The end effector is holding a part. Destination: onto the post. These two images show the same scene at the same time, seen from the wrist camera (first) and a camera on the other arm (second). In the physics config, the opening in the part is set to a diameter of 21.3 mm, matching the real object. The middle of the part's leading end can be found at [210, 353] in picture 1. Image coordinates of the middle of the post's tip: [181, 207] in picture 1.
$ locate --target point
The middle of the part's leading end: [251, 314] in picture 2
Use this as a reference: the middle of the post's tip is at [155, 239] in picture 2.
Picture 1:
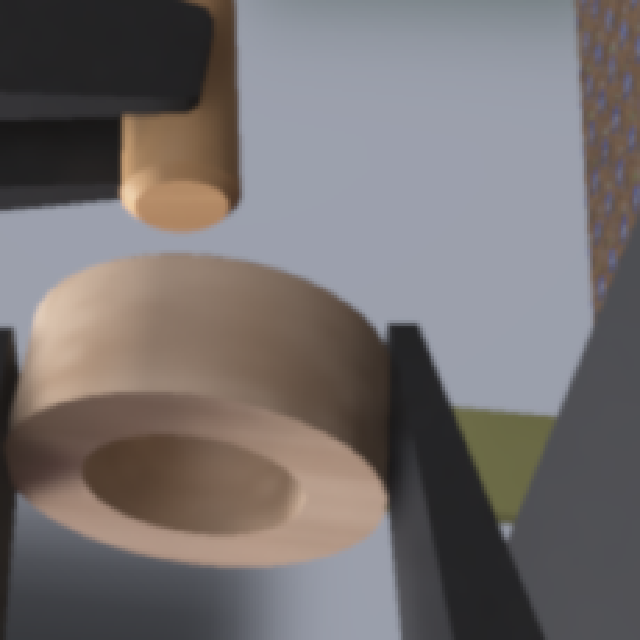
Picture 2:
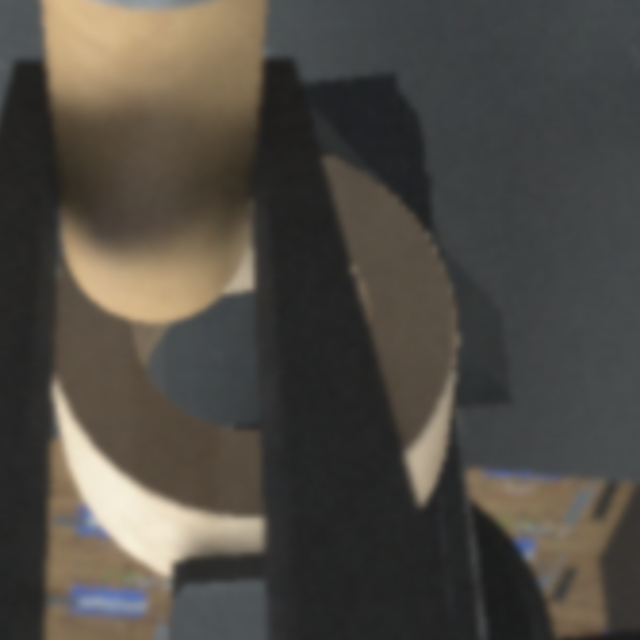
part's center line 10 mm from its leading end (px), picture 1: [198, 445]
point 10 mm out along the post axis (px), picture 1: [181, 282]
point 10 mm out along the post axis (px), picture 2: [155, 290]
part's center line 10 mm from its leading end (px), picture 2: [253, 370]
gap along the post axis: 23 mm
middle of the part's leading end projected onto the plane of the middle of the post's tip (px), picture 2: [261, 200]
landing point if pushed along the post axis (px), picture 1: [208, 166]

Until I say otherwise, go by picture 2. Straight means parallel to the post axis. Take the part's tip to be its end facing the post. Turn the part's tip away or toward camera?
toward

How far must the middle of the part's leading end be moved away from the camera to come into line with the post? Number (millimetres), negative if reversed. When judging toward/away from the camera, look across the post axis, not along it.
-4

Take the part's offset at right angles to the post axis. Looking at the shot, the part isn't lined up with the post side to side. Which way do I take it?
Left

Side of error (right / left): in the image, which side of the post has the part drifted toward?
Right
